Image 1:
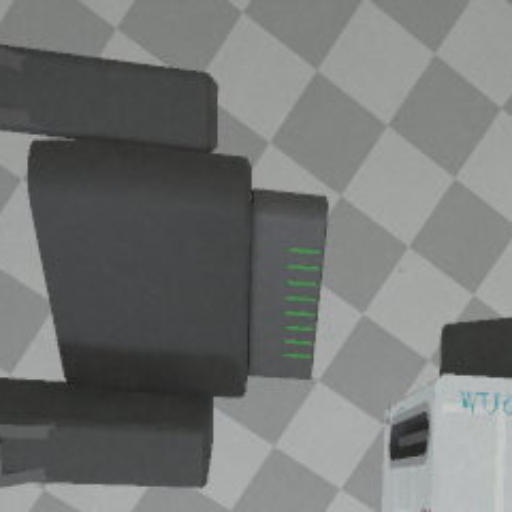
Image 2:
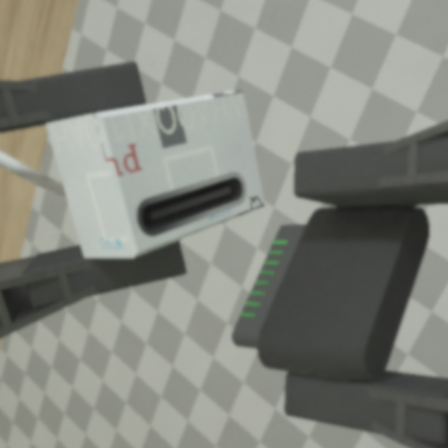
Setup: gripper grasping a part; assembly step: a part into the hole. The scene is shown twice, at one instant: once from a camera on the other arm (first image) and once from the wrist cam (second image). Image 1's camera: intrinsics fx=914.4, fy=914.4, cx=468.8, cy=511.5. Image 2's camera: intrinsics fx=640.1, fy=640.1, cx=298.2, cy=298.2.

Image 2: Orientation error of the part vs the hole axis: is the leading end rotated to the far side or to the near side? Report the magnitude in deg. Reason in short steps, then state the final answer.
Leading end at (261, 283)
30 mm back along its center line: (392, 289)
If it were straight, that would be at (392, 289)
The difference has a component of 0.0 px to the far side
At about 2.8 px/mm, that's 0.0 / 2.8 = 0.0 mm
Its rear end leans asin(0.0 / 30) = 0° that way
Answer: 0°
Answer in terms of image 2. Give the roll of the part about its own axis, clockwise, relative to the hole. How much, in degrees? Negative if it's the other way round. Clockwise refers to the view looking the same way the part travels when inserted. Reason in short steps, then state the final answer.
Across its leading end, its midline runs from (234, 344) to (286, 227)
Matched to the hole, that would run from (215, 308) to (301, 262)
So it's rolled about 38° counterclockwise
Answer: -38
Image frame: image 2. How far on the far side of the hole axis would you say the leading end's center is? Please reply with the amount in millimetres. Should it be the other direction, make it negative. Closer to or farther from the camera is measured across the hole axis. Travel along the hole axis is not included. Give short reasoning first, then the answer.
Image 2: leading end at (261, 283), hole at (196, 201)
Image 1: leading end at (318, 296), hole at (407, 438)
Let g be the gap along the axis, d the offset away from image 2's camera, and s the offset downward in image 2
s ≈ 16.7 mm
In image 2 it looks 11.7 mm out along the axis: 0.7 g + 0.72 d - 0.06 s = 11.7
In image 1 it looks 12.1 mm out along the axis: 0.99 g + 0.16 d - 0.04 s = 12.1
Solving: g = 11.9 mm, d = 6.1 mm
Answer: 6.1
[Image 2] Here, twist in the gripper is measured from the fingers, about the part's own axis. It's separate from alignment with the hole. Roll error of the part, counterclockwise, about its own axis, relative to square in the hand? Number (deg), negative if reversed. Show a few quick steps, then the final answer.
Across its leading end, its midline runs from (234, 344) to (286, 227)
Square in the fingers, that would run from (258, 352) to (264, 214)
So it's rolled about 32° clockwise
Answer: -32
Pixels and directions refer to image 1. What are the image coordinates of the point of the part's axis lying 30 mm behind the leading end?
(66, 275)
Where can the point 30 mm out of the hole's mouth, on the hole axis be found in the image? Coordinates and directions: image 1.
(165, 426)
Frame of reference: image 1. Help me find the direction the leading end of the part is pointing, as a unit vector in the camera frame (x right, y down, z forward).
[0.97, 0.03, 0.24]
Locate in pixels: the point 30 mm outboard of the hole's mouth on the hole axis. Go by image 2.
(315, 194)
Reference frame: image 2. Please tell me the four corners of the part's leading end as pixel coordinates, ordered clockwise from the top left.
(281, 221), (291, 234), (240, 349), (228, 338)
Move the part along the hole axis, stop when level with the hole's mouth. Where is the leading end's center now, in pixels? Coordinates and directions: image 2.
(219, 281)
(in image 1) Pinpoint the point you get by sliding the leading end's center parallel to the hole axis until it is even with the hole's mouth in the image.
(409, 303)
